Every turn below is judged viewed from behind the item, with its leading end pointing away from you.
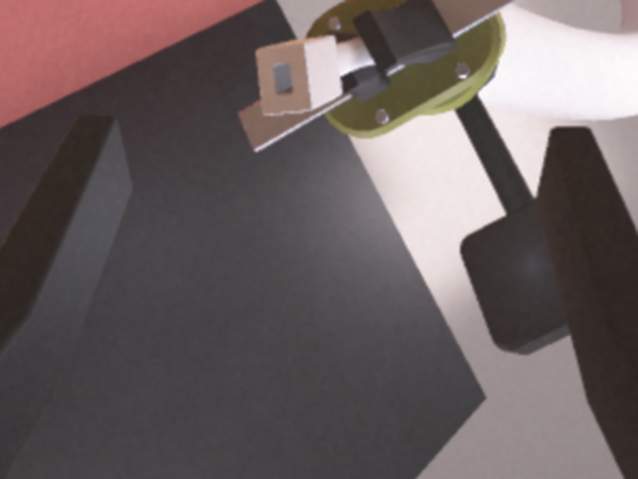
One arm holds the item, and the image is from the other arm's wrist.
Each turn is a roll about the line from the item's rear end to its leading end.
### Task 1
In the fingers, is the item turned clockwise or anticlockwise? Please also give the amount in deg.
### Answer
21 degrees anticlockwise

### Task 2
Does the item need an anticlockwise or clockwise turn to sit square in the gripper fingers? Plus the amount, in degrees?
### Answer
21 degrees clockwise
